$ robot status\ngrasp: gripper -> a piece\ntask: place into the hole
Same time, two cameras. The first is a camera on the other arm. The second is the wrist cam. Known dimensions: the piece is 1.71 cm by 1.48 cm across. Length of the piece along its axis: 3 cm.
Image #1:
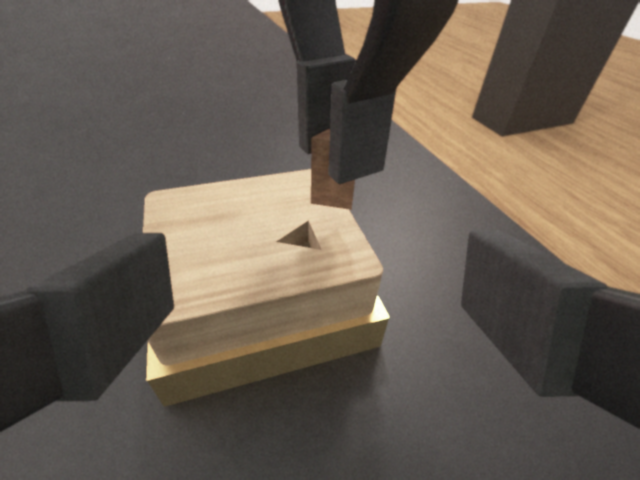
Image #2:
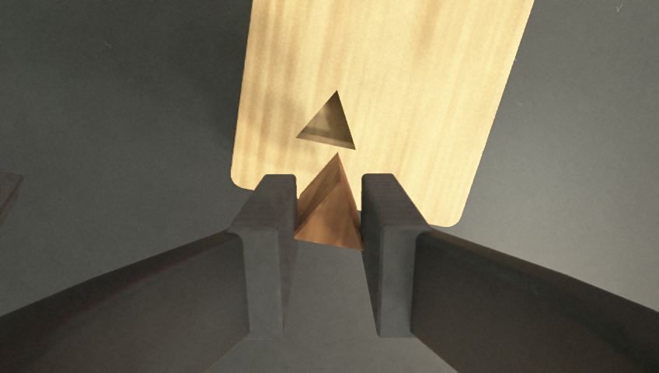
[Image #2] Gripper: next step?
Move the piece 14.8 mm up in the image. Then slide it straight in.

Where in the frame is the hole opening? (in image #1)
(302, 236)

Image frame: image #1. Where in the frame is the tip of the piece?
(332, 200)

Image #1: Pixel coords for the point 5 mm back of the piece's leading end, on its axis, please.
(333, 190)

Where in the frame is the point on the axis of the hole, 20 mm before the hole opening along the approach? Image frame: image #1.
(301, 199)

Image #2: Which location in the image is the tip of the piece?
(331, 183)

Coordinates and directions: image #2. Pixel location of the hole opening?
(329, 126)

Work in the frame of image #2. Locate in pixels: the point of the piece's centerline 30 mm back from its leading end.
(331, 224)

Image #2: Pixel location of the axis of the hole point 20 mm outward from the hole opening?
(329, 136)

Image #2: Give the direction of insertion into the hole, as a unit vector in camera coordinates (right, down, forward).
[0.00, -0.29, 0.96]

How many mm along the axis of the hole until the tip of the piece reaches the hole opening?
13.9 mm

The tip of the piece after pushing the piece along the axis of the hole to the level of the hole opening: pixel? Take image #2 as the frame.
(331, 171)

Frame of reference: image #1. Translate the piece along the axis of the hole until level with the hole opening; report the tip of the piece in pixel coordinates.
(331, 225)
